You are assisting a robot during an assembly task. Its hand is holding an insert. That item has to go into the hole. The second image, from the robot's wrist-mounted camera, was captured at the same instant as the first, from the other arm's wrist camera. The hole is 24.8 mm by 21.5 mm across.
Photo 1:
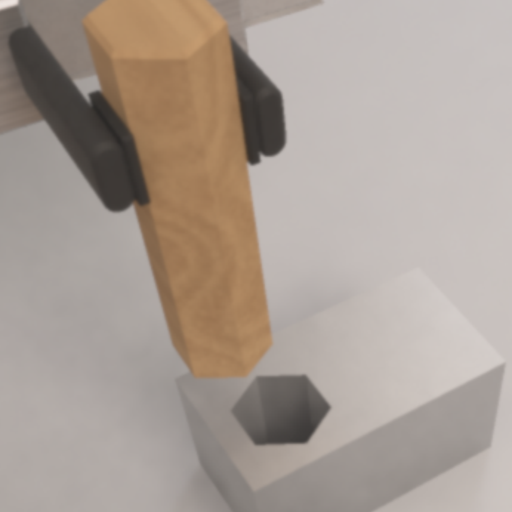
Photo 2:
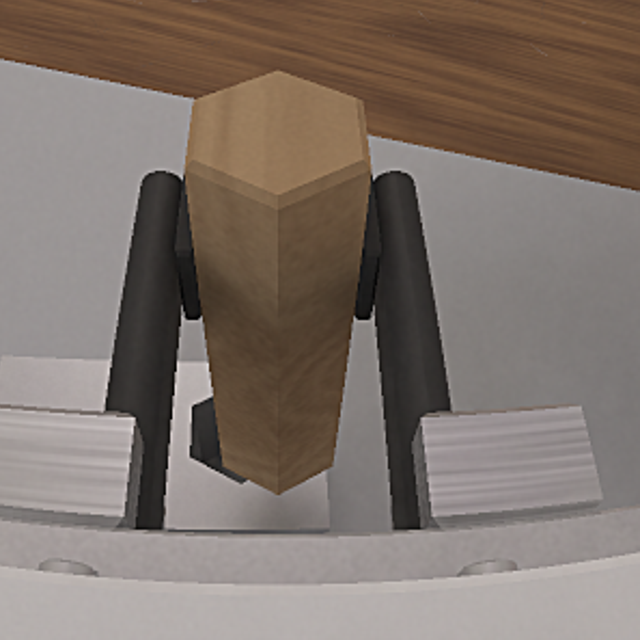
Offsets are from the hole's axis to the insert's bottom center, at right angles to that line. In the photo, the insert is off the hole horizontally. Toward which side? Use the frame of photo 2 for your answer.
The right side
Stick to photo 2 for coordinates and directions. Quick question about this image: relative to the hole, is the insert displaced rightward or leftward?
It's displaced rightward.
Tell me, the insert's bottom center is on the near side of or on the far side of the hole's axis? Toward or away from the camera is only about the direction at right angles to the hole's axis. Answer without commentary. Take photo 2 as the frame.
near side
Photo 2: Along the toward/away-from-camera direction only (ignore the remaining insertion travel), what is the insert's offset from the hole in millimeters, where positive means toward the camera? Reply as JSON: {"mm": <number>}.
{"mm": 10.8}
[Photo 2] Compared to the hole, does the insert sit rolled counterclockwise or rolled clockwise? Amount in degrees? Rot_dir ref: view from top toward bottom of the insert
clockwise, 1 deg
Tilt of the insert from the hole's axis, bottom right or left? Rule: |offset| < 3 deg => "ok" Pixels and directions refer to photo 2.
ok
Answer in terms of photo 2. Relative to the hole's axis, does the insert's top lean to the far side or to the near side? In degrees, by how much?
0 deg
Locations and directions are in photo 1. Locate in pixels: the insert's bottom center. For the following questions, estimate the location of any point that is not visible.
(223, 347)
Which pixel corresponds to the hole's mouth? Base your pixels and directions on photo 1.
(281, 409)
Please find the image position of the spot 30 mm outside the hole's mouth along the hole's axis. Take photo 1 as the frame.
(268, 323)
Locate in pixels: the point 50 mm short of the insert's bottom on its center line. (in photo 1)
(184, 162)
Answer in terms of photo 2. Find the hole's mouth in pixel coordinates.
(241, 431)
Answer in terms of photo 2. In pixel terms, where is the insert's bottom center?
(277, 441)
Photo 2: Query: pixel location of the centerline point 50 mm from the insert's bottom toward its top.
(277, 280)
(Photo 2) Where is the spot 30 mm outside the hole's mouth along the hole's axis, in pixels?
(235, 357)
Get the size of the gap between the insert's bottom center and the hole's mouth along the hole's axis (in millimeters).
16.7 mm
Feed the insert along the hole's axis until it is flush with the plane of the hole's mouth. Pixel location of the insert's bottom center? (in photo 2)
(277, 475)
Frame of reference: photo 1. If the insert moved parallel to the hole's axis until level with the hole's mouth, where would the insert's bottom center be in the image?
(233, 393)
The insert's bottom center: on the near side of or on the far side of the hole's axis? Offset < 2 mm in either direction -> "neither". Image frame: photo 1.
far side
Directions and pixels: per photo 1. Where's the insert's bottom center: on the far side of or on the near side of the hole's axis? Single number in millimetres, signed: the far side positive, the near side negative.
7.2
